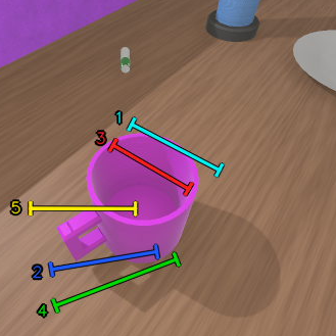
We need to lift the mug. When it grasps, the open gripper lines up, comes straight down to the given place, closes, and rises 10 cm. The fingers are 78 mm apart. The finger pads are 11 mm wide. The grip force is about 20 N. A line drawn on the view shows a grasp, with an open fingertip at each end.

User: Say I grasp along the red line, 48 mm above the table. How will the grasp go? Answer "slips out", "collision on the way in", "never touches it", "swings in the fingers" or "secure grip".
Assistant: collision on the way in
